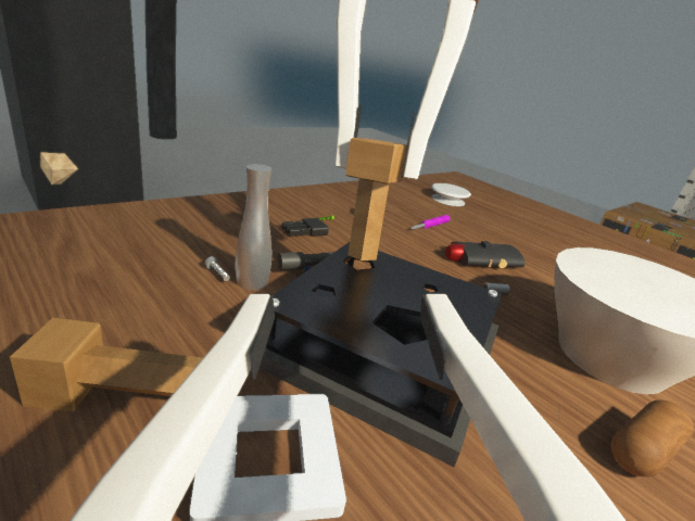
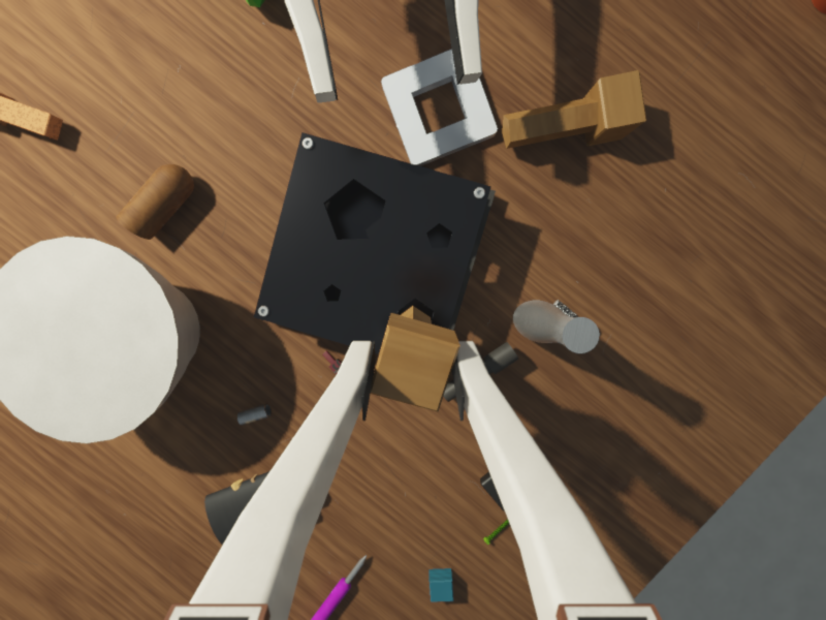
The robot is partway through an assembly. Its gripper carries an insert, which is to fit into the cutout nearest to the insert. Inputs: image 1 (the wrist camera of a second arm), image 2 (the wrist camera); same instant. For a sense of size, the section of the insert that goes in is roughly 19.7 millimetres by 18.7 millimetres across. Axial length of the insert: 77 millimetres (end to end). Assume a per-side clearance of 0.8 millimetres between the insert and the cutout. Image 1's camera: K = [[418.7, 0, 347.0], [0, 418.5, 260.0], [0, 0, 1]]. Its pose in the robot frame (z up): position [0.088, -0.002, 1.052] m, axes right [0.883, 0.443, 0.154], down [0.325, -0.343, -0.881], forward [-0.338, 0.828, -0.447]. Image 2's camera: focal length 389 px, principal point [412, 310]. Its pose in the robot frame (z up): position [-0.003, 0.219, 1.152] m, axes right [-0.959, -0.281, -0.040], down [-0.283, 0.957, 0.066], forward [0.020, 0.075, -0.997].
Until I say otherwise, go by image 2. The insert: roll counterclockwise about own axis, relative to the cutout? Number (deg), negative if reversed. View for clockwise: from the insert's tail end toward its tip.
-0.2
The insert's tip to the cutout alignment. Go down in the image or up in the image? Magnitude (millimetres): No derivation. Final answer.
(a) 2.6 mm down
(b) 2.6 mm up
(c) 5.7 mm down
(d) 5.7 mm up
b
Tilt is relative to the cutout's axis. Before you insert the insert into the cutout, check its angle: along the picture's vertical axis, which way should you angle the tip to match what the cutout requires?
Down
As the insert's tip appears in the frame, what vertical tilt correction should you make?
Tip tilted down
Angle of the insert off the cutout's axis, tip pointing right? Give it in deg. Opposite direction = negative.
-2.3
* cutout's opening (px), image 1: [359, 261]
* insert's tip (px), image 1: [362, 256]
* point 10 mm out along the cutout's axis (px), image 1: [361, 249]
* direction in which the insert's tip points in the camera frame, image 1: [-0.14, 0.94, 0.31]
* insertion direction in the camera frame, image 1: [-0.15, 0.88, 0.45]
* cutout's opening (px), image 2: [415, 318]
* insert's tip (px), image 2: [413, 323]
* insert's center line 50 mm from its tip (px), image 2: [413, 349]
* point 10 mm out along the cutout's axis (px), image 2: [415, 319]
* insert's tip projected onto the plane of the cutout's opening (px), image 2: [413, 322]
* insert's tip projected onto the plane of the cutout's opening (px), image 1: [361, 260]
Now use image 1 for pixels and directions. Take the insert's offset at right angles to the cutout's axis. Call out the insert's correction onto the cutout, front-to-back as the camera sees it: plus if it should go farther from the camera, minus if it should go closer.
-2.5 mm
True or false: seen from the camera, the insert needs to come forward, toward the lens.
True
